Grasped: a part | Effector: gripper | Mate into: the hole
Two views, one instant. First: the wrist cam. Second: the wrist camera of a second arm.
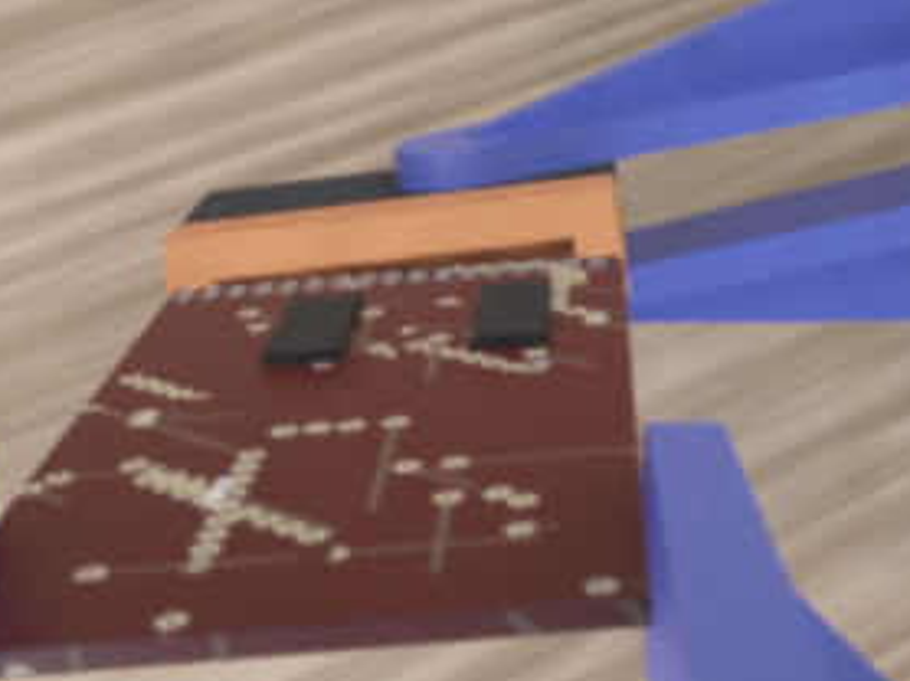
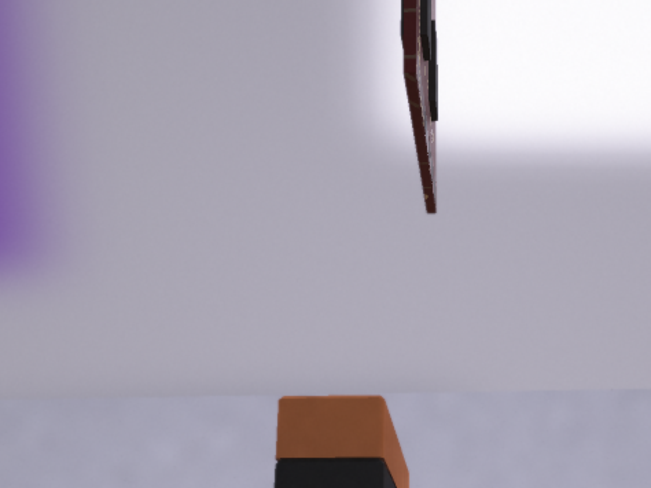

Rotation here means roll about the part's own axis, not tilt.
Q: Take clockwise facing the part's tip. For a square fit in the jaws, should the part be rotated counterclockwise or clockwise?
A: Counterclockwise
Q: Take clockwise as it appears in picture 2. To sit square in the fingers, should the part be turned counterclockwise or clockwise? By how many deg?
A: 4.7° counterclockwise
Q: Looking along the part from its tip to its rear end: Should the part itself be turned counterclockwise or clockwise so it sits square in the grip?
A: Counterclockwise
